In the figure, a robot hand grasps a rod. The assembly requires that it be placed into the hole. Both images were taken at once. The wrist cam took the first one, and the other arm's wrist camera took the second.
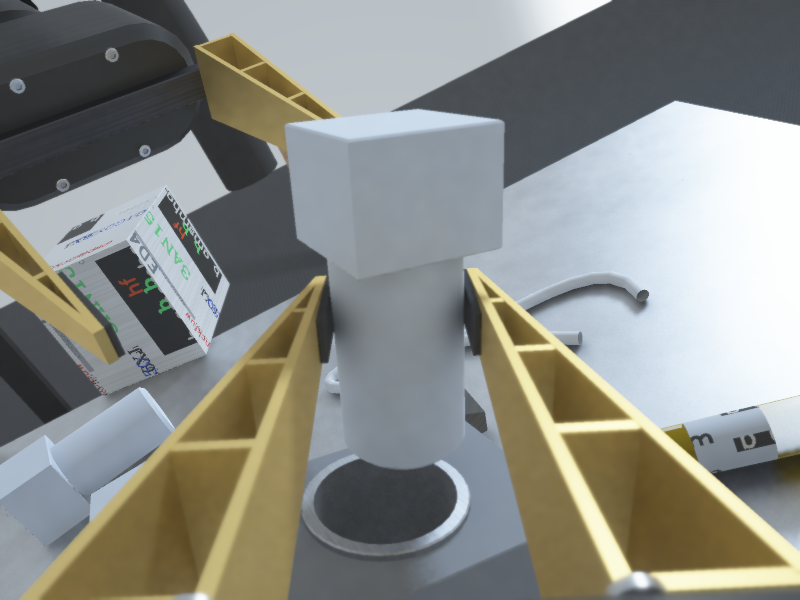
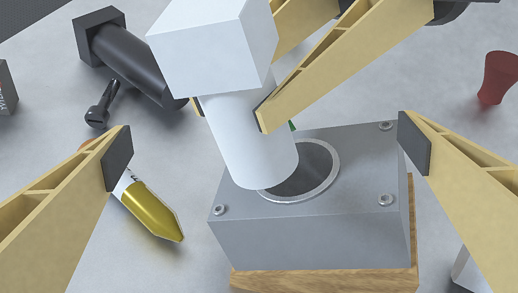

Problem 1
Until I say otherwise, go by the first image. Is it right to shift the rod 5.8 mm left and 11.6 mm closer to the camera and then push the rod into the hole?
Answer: Not yet. Swing the rod's tail end 2.4° farther from the camera, pivoting on its leading end. Then make that move, and slide it straight in.
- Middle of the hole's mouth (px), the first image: (385, 494)
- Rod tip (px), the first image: (404, 436)
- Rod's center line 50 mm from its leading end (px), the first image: (395, 257)
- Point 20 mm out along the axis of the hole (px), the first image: (381, 425)
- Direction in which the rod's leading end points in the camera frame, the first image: [0.05, 0.92, 0.39]
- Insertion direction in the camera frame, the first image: [0.05, 0.94, 0.35]
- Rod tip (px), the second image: (265, 167)
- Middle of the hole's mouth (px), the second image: (295, 167)
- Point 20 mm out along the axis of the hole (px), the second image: (283, 136)
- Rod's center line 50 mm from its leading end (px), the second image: (231, 75)
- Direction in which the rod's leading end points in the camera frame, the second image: [0.28, 0.76, 0.59]
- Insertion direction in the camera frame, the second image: [0.31, 0.73, 0.61]
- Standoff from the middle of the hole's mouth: 9.3 mm
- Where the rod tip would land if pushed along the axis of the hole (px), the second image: (271, 181)
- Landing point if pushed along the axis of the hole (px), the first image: (406, 466)
